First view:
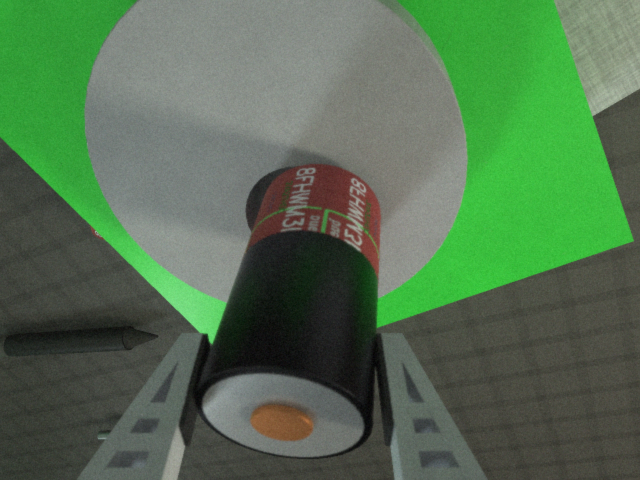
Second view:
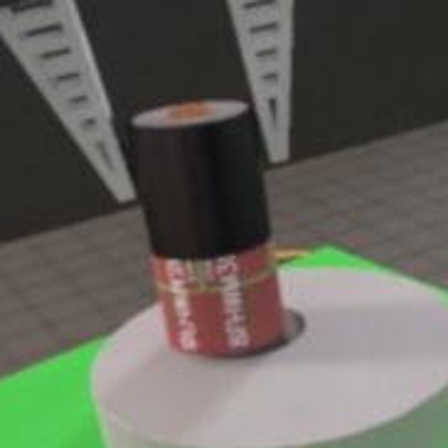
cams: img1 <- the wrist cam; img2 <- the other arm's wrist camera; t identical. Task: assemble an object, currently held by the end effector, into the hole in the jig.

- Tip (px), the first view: (321, 213)
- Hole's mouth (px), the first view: (303, 219)
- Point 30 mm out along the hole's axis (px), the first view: (283, 288)
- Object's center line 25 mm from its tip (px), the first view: (309, 278)
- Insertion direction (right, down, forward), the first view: [0.13, -0.58, 0.80]
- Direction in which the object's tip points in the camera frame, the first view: [0.12, -0.66, 0.74]
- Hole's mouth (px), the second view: (246, 330)
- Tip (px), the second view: (227, 333)
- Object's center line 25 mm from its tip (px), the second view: (212, 247)
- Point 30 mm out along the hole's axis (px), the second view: (231, 231)
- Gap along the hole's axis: 1.6 mm
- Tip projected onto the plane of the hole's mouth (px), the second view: (228, 338)
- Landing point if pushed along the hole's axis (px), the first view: (322, 210)

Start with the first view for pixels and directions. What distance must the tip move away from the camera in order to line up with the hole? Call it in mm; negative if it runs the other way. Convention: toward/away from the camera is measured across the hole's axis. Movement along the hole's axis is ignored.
+4.5

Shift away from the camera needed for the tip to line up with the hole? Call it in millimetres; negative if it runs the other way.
+4.5

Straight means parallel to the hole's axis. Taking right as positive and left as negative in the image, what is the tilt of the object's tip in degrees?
-2°

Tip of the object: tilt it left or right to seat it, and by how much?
Right by 2°

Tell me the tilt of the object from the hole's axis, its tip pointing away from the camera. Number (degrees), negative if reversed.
-5

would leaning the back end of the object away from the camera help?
no

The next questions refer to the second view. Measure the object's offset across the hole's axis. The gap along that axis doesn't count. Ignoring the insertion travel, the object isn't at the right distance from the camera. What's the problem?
It's too close to the camera.
